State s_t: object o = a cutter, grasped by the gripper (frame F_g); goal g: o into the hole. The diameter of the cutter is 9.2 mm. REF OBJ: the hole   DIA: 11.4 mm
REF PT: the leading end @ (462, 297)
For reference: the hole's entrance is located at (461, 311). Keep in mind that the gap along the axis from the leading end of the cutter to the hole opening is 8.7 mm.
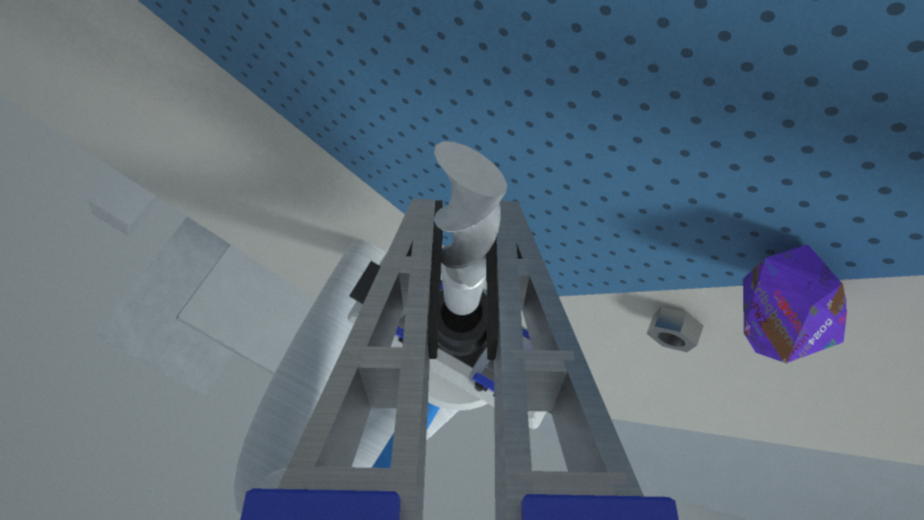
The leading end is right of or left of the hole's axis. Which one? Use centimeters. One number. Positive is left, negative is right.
0.0
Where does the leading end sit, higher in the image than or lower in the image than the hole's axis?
higher
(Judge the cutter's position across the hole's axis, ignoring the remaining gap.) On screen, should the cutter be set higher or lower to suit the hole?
lower
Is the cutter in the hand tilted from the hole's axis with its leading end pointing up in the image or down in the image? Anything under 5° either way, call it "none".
none
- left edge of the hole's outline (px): (441, 311)
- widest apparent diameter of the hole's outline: 41 px
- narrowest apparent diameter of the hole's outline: 41 px
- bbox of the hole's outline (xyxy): [441, 291, 482, 331]
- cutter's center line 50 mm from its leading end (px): (464, 255)
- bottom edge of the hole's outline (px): (461, 332)
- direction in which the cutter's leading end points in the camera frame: [-0.01, 0.21, 0.98]
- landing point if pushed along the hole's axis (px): (461, 302)
